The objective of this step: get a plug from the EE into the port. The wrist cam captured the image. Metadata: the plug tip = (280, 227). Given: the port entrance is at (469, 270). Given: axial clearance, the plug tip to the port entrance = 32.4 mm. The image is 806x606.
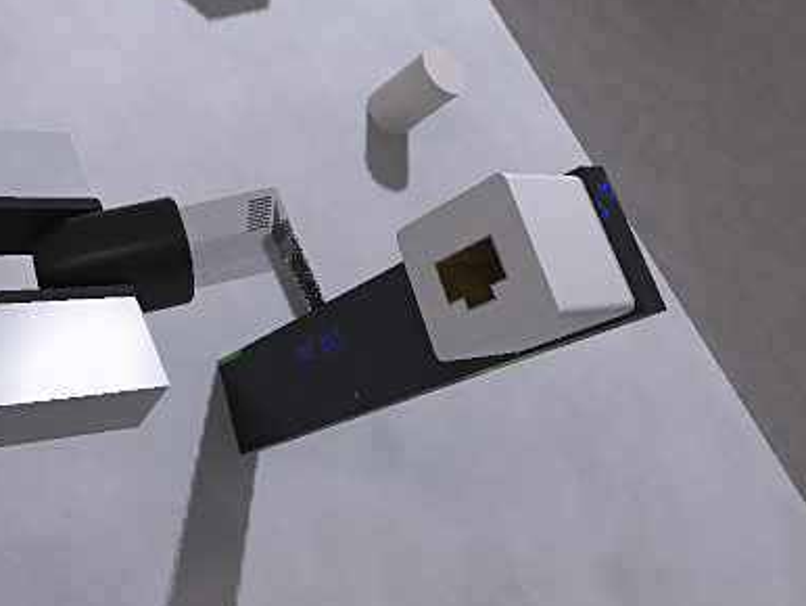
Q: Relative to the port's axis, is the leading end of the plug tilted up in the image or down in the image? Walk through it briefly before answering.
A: Leading end at (280, 227)
30 mm back along its center line: (82, 271)
If it were straight, that would be at (99, 230)
The difference has a component of 40.5 px down in the image
At about 7.27 px/mm, that's 40.5 / 7.27 = 5.6 mm
Its back end leans asin(5.6 / 30) = 11° that way, so its leading end points up in the image
=> up
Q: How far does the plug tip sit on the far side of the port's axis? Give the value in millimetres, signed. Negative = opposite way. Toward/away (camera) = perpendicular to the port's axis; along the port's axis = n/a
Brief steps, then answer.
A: Leading end at (280, 227), port at (469, 270)
Gap along the axis ≈ 32.4 mm
Pushed straight in, it lands at (432, 225)
Its miss has a component of 34.8 px away from the camera
Scale that way ≈ 4.92 px/mm
Offset = 34.8 / 4.92 = 7.1 mm
=> +7.1
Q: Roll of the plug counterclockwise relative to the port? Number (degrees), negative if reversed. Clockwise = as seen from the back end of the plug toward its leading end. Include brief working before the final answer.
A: Across its leading end, its midline runs from (271, 205) to (290, 251)
Matched to the port, that would run from (272, 201) to (289, 255)
So it's rolled about 17° counterclockwise
=> +17
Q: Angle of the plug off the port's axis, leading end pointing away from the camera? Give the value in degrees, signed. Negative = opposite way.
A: -25
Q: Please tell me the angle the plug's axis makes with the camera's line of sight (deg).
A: 76 deg
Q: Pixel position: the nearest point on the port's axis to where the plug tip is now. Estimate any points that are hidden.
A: (314, 278)
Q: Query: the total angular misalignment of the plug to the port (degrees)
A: 27 deg
